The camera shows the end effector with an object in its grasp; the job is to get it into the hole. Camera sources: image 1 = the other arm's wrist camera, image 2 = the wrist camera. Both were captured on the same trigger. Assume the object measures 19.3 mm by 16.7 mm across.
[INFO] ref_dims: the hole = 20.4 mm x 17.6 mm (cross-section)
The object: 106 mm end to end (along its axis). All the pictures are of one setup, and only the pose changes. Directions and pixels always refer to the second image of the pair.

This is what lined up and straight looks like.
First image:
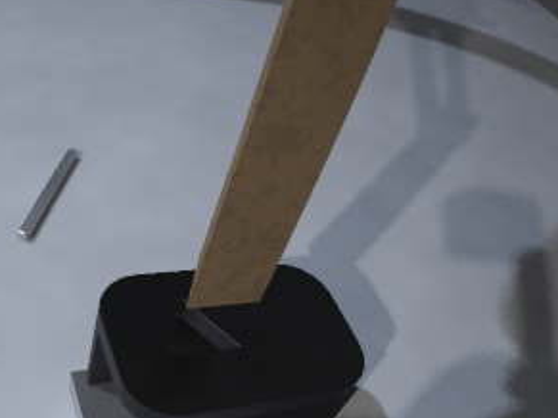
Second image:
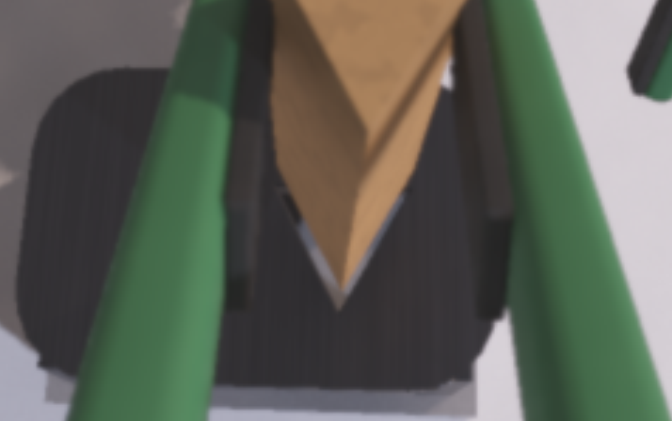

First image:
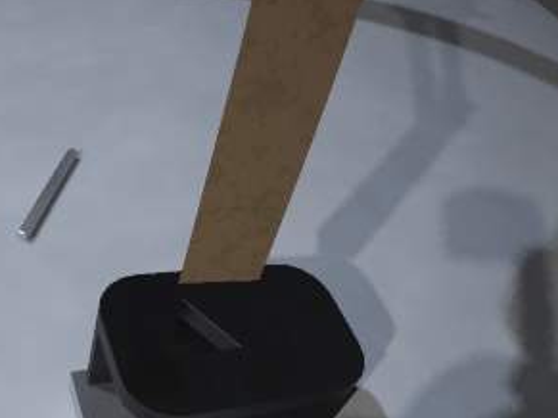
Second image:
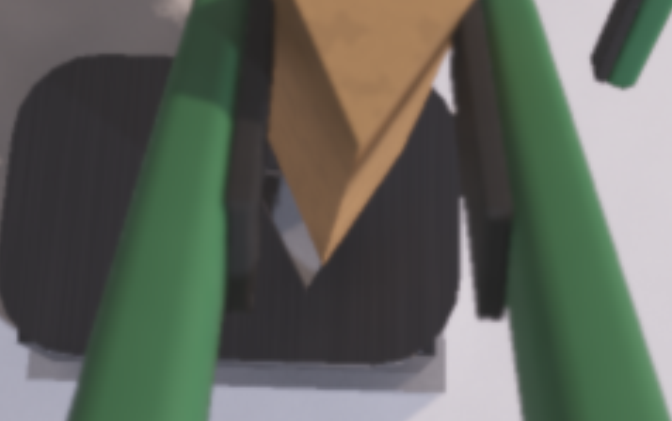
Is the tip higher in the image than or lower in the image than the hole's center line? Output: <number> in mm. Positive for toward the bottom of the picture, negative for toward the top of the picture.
1
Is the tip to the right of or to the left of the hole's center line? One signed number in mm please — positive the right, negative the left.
3
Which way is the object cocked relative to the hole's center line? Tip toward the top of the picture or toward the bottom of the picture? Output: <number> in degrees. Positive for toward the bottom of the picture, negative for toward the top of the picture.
-2
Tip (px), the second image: x=330, y=183
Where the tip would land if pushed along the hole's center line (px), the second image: x=328, y=212

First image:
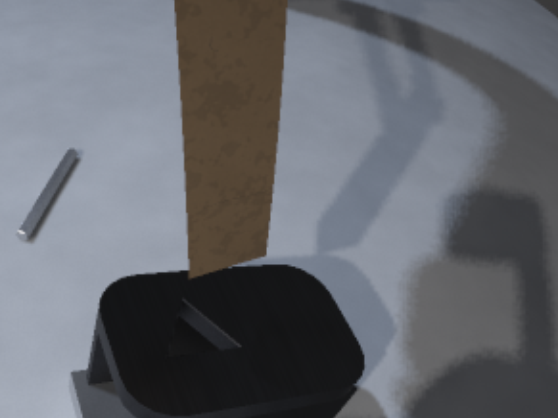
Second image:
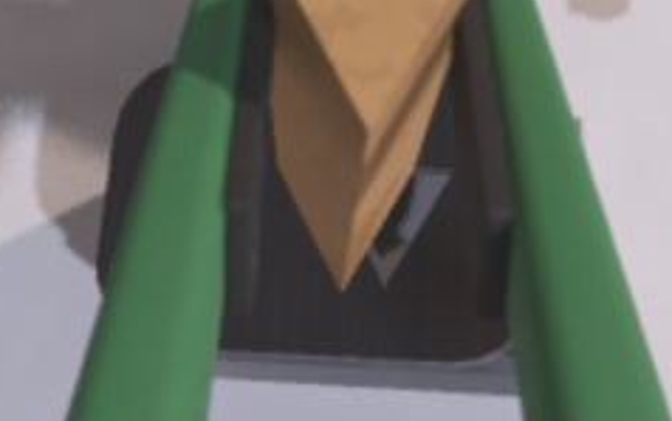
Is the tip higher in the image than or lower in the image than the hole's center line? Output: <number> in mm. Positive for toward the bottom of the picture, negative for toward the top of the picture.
5
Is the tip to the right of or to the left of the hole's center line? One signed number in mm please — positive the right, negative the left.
-1
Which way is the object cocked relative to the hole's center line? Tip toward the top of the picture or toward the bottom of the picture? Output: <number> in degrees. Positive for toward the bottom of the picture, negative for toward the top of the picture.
-1
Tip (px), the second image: x=343, y=208
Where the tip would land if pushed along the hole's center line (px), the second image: x=383, y=238

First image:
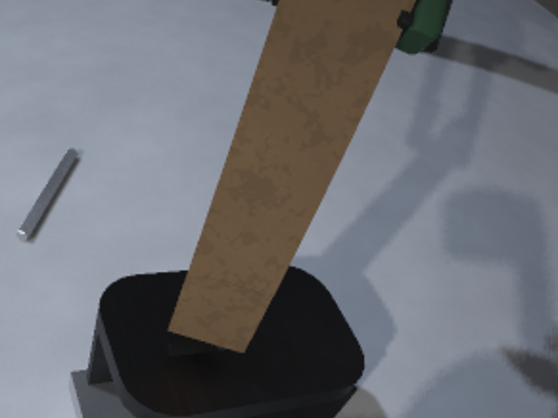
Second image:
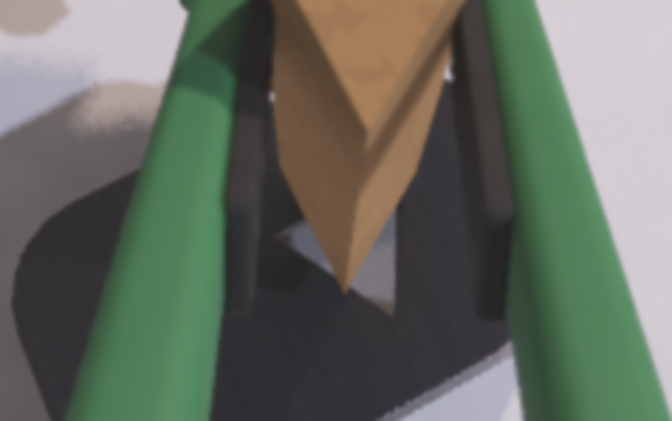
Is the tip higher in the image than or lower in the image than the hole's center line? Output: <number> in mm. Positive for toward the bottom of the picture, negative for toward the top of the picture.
-3
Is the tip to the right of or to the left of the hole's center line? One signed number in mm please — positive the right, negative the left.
-2
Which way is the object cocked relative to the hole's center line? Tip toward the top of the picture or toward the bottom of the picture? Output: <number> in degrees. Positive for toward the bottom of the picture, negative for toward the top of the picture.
0
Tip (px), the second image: x=346, y=210
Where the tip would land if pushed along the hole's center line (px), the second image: x=345, y=218
